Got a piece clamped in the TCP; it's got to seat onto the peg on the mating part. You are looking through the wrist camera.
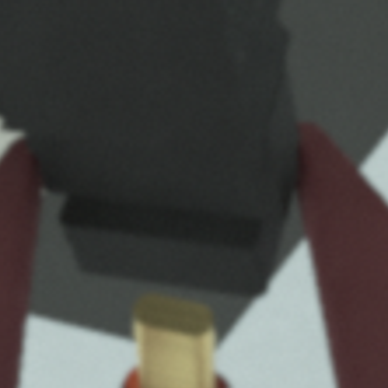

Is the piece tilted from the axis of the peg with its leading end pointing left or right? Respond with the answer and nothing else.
Right
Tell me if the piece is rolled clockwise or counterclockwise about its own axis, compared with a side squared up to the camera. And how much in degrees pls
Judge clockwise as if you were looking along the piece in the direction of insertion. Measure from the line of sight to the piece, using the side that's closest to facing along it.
28° clockwise
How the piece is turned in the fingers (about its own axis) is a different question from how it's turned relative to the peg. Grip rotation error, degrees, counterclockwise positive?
-17°
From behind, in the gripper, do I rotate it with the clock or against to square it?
against
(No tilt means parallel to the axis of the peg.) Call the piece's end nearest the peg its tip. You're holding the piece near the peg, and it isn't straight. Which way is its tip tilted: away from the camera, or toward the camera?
toward
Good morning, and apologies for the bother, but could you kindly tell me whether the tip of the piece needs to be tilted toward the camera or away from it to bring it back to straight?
Away
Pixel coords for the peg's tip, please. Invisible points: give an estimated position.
[173, 315]
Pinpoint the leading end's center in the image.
[187, 224]
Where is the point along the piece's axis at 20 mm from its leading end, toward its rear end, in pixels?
[154, 108]
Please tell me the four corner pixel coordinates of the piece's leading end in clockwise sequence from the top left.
[117, 155], [297, 175], [266, 301], [75, 273]
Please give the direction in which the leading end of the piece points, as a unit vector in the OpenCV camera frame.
[0.17, 0.72, 0.68]
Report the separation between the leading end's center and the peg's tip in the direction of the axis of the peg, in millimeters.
19.4
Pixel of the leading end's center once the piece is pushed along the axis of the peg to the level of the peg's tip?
[190, 313]
